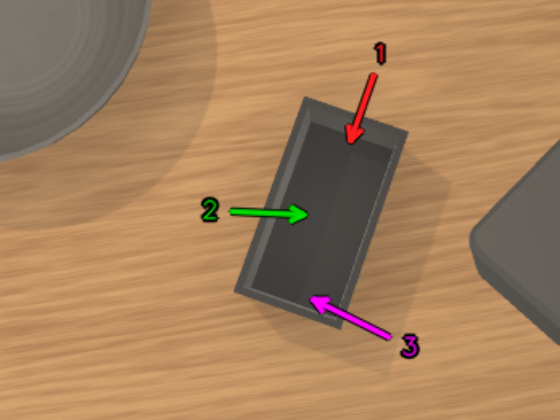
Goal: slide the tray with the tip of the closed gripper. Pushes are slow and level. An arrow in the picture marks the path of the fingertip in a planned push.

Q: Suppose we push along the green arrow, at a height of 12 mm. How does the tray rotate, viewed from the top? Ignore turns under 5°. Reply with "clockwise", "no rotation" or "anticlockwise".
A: no rotation
